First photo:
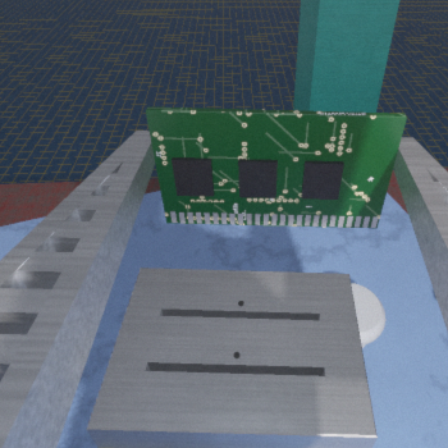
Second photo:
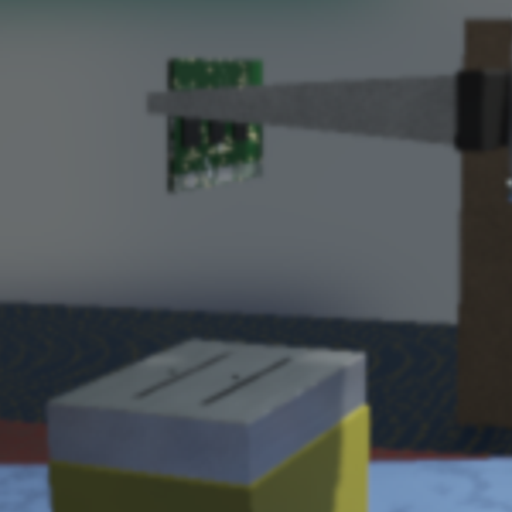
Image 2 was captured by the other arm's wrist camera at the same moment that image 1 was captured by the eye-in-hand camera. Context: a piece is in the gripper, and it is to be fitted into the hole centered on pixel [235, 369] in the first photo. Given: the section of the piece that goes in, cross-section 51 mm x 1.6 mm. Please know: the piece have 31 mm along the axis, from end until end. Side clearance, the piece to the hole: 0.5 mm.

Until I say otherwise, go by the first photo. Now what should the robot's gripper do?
Move the piece 10 mm to the left and 12 mm toward the viewer. Then push it straight in.
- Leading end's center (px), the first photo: (272, 224)
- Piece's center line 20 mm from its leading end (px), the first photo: (274, 157)
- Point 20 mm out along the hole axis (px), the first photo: (233, 331)
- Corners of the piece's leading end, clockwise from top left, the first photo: (170, 219), (373, 224), (374, 228), (169, 223)
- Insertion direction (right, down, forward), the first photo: [-0.02, 0.79, 0.62]
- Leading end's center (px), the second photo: (218, 183)
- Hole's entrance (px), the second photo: (250, 379)
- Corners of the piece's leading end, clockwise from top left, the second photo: (168, 192), (255, 175), (261, 175), (174, 192)
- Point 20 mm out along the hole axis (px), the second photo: (249, 299)
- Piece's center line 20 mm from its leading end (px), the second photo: (218, 103)
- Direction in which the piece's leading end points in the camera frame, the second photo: [-0.03, 0.98, 0.20]
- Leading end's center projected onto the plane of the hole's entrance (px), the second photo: (220, 367)
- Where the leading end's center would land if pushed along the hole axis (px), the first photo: (267, 329)
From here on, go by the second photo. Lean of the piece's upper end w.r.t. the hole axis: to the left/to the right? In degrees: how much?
0.0 degrees
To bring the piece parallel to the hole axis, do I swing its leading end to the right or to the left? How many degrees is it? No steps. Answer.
0.0 degrees
